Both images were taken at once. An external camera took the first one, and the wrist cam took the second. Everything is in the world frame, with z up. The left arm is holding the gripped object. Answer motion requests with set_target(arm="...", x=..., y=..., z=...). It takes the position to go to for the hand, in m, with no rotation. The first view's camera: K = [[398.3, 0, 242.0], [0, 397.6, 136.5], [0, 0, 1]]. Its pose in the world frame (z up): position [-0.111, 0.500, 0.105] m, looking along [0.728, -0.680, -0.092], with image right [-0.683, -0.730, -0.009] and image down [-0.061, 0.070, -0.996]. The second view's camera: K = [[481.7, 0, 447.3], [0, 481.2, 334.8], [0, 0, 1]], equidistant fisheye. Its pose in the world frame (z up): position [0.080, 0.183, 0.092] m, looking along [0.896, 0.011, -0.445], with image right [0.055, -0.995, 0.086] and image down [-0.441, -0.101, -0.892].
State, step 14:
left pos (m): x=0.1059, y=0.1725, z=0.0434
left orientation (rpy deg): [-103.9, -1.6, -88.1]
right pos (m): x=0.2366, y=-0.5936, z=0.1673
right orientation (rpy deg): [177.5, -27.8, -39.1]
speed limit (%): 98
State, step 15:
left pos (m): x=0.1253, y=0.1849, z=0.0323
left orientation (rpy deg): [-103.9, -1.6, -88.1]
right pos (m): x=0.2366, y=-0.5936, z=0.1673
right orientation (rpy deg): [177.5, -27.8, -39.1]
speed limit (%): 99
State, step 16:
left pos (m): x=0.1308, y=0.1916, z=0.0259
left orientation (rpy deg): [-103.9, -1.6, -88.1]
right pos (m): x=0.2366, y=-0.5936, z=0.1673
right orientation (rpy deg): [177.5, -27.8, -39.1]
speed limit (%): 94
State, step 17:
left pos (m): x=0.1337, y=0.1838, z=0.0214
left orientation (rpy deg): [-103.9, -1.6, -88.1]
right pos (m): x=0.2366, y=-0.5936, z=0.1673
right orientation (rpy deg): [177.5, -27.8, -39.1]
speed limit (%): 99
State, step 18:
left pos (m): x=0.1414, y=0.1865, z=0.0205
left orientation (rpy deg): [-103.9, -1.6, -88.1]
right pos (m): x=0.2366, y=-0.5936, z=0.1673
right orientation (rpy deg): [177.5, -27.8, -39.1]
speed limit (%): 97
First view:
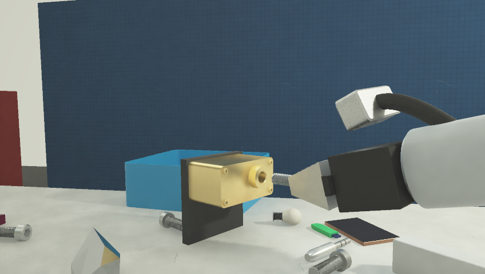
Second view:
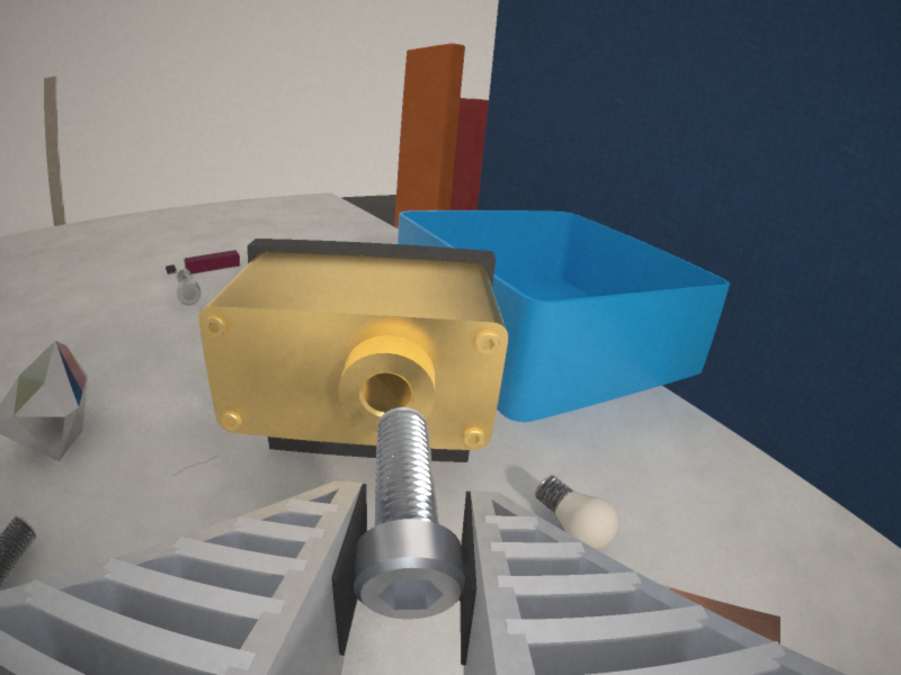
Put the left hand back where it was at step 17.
set_target(arm="left", x=0.1337, y=0.1838, z=0.0214)
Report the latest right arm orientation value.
[177.5, -27.8, -39.1]
